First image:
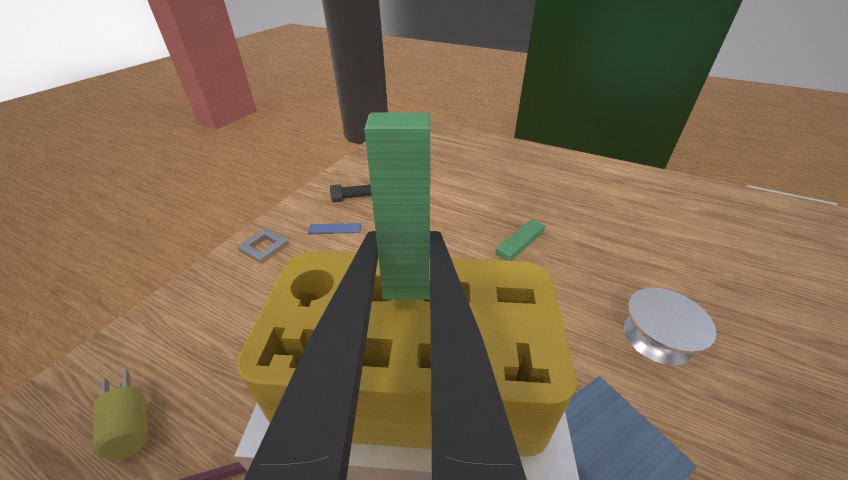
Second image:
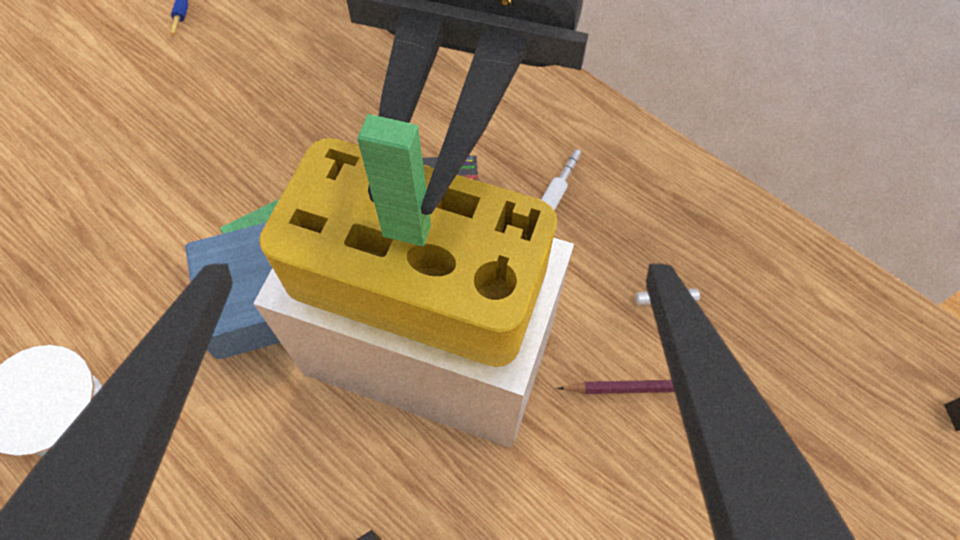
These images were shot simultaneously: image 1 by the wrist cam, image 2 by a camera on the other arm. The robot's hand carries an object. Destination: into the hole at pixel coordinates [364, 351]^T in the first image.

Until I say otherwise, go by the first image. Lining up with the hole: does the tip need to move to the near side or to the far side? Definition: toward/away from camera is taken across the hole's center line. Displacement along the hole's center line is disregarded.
Near side

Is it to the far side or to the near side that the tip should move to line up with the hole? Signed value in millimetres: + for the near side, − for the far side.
20

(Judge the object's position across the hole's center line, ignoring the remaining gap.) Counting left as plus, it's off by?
-18 mm

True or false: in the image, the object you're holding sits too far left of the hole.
False

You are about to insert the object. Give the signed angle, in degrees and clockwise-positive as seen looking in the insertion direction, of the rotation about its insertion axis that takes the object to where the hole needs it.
+4.1°

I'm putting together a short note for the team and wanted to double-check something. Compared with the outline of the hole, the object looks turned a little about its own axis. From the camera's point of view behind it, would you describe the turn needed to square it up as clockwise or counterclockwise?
Clockwise

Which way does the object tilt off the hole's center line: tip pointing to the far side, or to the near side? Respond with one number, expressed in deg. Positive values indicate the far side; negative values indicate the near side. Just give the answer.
-0.9
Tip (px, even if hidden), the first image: (406, 290)
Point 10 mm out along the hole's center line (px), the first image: (361, 334)
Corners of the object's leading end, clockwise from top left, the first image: (387, 282), (427, 282), (427, 299), (385, 299)
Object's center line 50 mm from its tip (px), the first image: (401, 180)
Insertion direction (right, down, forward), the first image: [0.00, 0.77, 0.64]
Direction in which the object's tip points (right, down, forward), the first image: [0.00, 0.78, 0.63]
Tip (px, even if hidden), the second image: (407, 231)
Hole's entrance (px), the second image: (456, 201)
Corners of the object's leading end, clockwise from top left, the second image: (392, 218), (428, 227), (422, 245), (385, 236)
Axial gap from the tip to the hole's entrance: 6 mm
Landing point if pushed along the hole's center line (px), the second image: (408, 239)
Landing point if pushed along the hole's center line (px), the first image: (407, 301)
